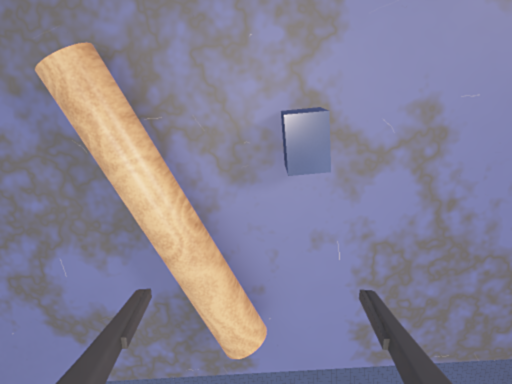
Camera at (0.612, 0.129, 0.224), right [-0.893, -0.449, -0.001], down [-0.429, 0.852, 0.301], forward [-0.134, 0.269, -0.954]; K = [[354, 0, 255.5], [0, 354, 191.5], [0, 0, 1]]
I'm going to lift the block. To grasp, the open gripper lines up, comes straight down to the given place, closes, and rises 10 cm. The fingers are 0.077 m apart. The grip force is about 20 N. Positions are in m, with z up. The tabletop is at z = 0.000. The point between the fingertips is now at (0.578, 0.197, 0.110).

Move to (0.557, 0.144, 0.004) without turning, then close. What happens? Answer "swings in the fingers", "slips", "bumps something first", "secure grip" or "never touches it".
secure grip

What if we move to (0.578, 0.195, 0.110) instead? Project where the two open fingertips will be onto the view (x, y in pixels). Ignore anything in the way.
(153, 289) and (361, 290)

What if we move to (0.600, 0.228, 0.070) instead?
(109, 278) and (265, 278)
